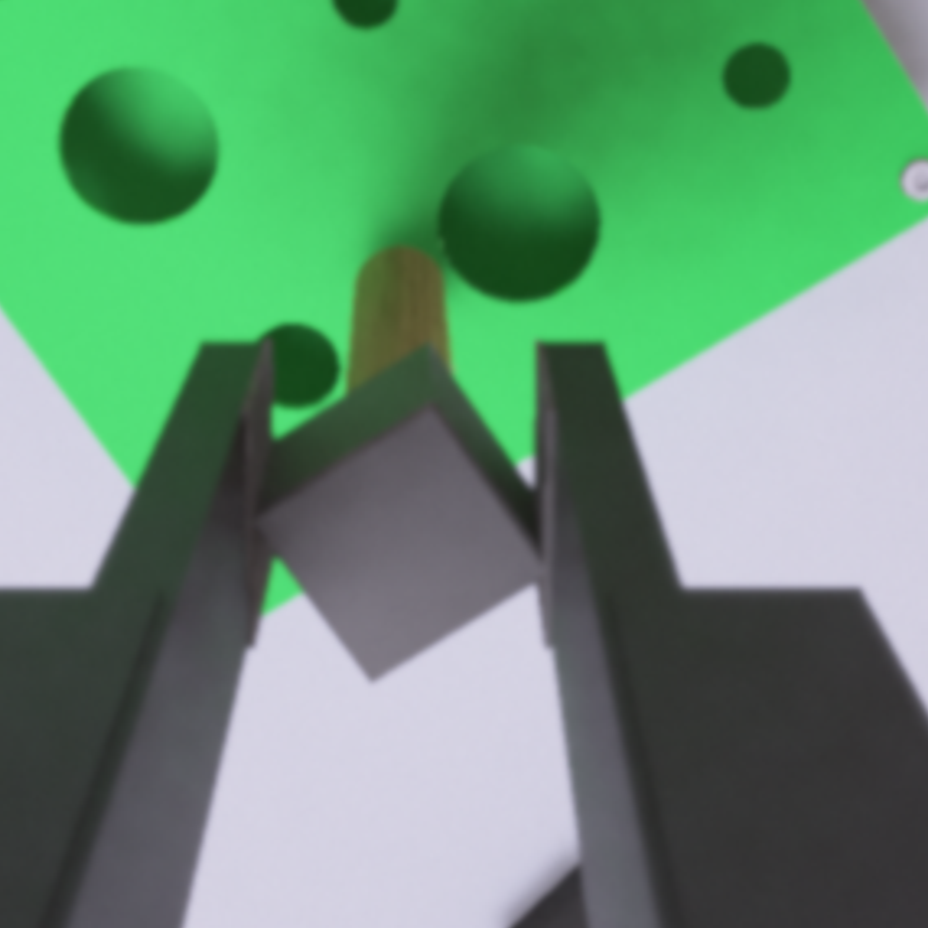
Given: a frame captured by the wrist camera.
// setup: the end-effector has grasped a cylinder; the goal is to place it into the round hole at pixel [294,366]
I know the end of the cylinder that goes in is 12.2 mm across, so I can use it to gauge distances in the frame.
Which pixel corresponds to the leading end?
(399, 290)

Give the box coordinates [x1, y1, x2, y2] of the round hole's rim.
[247, 322, 341, 410]

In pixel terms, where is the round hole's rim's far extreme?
(281, 408)

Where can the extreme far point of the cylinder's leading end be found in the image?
(385, 332)

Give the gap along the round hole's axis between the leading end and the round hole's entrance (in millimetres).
3.7 mm

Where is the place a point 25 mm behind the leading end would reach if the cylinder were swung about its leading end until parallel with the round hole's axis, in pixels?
(384, 354)

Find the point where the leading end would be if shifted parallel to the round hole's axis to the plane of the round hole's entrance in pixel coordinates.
(400, 282)

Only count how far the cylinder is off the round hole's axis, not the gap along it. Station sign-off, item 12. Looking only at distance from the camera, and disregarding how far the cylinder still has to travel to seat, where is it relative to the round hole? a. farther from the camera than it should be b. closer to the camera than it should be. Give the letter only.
b

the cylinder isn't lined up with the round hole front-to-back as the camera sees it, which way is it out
forward, toward the camera

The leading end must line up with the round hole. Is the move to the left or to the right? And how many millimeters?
left, 10.4 mm

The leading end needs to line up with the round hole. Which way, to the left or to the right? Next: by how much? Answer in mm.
left, 10.4 mm

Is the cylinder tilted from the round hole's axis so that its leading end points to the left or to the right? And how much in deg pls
left, 4.0°

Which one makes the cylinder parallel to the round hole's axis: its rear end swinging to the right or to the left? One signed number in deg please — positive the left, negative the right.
+4.0
